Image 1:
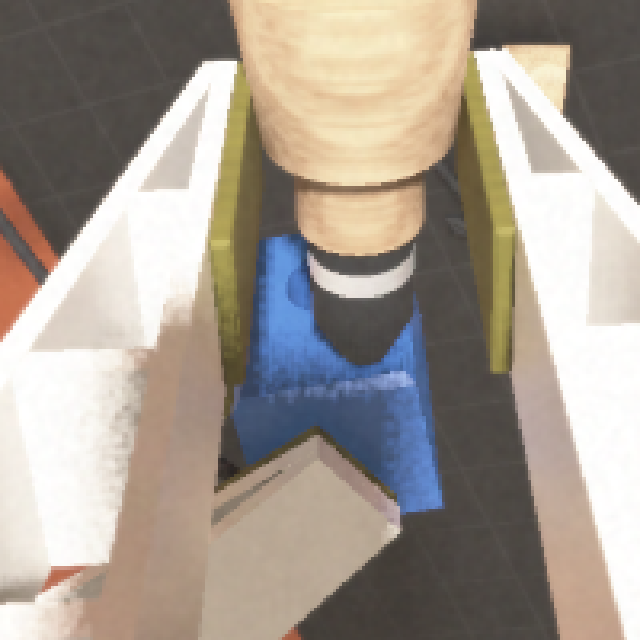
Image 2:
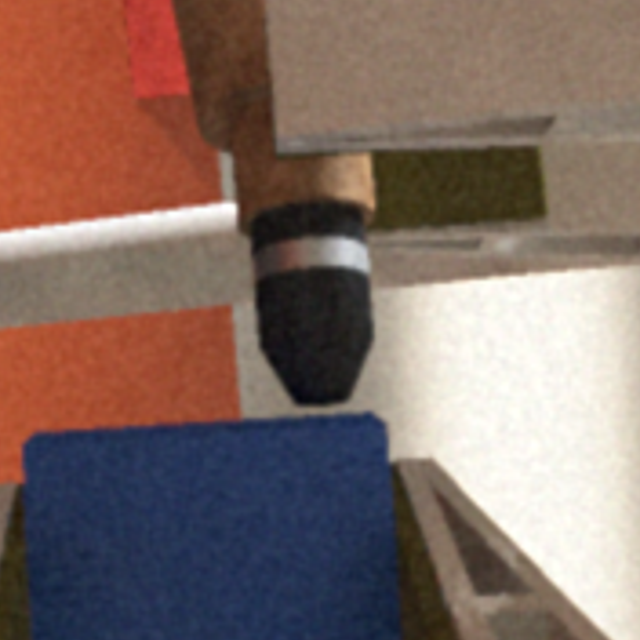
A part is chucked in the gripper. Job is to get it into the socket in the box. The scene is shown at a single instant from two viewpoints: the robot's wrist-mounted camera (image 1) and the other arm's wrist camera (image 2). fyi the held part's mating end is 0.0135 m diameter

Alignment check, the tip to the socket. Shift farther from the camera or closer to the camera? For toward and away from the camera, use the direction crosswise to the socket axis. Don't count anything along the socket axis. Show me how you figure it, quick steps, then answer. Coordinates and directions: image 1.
Image 1: tip at [364, 347], socket at [331, 279]
Image 2: tip at [321, 401], socket at [167, 427]
Let g be the gap along the axis, d the offset away from image 1's camera, and s the offset to the right in image 1
s ≈ 2.3 mm
In image 1 it looks -9.8 mm out along the axis: 0.78 g + 0.62 d - 0.01 s = -9.8
In image 2 it looks 17.9 mm across the axis (right is positive): -0.99 d - 0.11 s = 17.9
Solving: g = 2.0 mm, d = -18.3 mm
=> farther

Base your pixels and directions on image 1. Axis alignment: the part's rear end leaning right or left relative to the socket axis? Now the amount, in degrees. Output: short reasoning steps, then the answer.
Tip at [364, 347]
50 mm back along its center line: [354, 15]
If it were straight, that would be at [286, 24]
The difference has a component of 68.1 px right
At about 8.56 px/mm, that's 68.1 / 8.56 = 8.0 mm
Its rear end leans asin(8.0 / 50) = 9° that way, so its tip points left
=> 9° right

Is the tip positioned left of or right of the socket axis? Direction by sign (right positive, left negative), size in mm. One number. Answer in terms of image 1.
2.3

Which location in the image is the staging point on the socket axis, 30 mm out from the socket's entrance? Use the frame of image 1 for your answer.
[289, 111]

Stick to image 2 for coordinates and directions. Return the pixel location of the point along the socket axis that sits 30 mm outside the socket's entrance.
[151, 159]

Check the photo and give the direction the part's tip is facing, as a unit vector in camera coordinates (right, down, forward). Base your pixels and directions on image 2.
[0.07, 0.98, -0.20]

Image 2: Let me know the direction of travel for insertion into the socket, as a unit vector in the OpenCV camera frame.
[0.06, 1.00, -0.04]

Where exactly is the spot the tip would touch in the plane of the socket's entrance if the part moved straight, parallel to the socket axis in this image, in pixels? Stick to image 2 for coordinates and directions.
[323, 419]

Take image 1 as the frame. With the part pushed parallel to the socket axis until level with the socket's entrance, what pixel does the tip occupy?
[366, 359]

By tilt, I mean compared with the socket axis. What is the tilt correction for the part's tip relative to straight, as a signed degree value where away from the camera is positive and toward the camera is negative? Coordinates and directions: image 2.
+9°

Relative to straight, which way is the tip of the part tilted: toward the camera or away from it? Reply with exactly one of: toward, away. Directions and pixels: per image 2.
toward

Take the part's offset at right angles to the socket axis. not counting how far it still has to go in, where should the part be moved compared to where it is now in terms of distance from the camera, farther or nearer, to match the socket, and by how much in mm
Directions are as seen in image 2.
nearer, 5.4 mm
